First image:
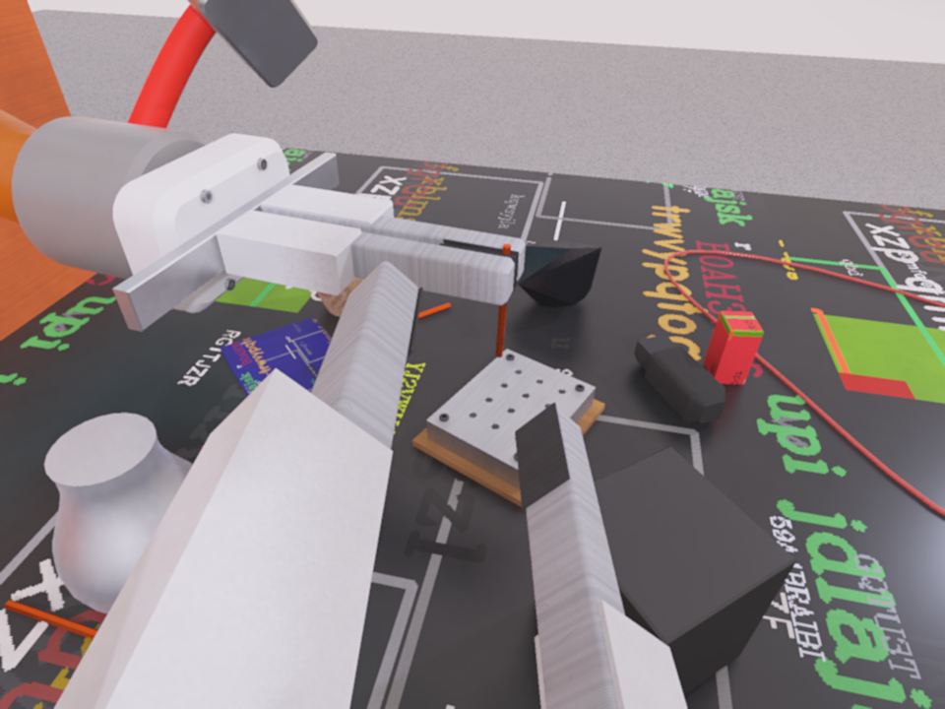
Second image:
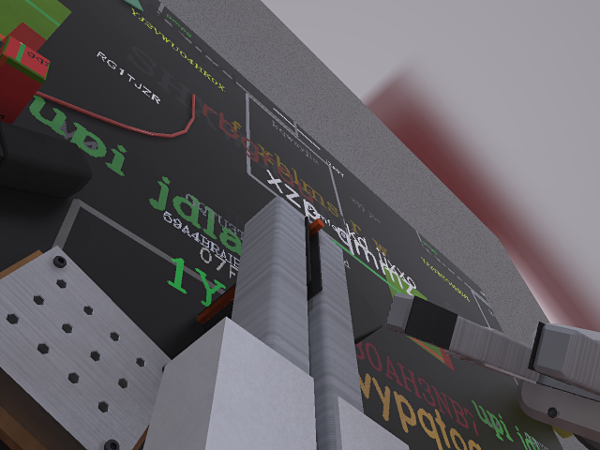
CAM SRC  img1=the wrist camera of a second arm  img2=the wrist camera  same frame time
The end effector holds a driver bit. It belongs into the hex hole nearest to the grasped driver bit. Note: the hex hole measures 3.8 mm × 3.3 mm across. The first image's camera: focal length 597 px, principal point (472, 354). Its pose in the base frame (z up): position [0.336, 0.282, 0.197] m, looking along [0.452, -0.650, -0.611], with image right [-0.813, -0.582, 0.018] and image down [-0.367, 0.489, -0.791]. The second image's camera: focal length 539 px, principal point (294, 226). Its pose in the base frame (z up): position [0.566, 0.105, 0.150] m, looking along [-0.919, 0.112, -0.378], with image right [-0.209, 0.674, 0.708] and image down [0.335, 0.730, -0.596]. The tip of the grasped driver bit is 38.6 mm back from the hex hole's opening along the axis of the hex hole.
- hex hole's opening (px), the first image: (495, 426)
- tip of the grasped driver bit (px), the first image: (499, 355)
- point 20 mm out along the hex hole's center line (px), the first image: (497, 391)
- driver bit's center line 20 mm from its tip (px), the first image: (502, 314)
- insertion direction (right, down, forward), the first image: [-0.02, 0.79, 0.61]
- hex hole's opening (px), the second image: (123, 382)
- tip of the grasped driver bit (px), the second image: (200, 320)
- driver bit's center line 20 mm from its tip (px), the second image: (246, 282)
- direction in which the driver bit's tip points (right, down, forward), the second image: [-0.72, 0.59, 0.36]
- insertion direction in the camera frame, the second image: [-0.71, 0.60, 0.38]
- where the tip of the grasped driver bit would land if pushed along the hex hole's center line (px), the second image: (123, 383)
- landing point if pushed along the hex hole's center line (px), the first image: (495, 426)

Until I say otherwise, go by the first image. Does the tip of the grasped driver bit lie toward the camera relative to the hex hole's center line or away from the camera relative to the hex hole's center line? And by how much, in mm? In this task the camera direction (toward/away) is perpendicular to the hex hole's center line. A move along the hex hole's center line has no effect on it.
toward, 0.1 mm

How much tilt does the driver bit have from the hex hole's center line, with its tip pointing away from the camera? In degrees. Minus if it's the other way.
1.1

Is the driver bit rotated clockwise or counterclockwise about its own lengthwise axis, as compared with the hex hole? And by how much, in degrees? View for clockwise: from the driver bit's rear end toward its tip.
Hard to tell from this view: probably between 0.0° and 29.0° counterclockwise. A closer look or another angle would help.
